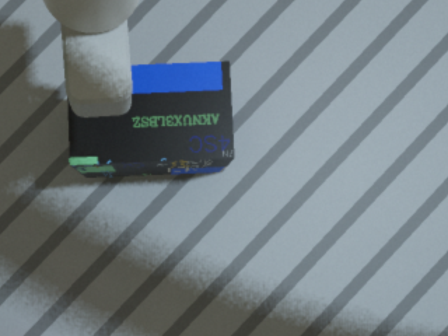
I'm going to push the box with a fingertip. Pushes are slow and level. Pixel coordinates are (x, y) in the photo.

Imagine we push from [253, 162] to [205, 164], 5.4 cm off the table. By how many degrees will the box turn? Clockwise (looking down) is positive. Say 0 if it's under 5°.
8

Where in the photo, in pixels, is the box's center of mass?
[151, 124]

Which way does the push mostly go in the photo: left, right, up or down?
left
